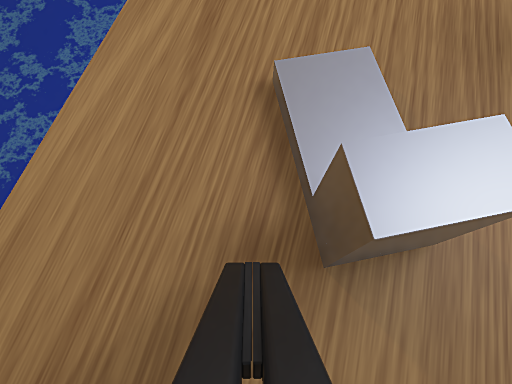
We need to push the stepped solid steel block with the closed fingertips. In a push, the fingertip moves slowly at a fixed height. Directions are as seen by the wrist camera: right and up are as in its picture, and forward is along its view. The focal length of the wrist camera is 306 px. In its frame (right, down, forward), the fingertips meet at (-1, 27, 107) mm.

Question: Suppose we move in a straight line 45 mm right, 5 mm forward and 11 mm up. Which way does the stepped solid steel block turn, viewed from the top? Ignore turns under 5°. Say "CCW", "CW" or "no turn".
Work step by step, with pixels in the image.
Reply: The push goes from (252, 268) to (376, 235).
In the image, it goes mostly right.
The center of mass is at (370, 166). Projected to the push's height, it's at (377, 157).
The push's line passes below the center of mass.
Pushing right, below the center of mass, turns it counterclockwise.
Answer: CCW

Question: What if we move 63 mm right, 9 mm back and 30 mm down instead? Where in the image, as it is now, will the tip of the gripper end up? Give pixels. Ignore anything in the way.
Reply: (448, 367)
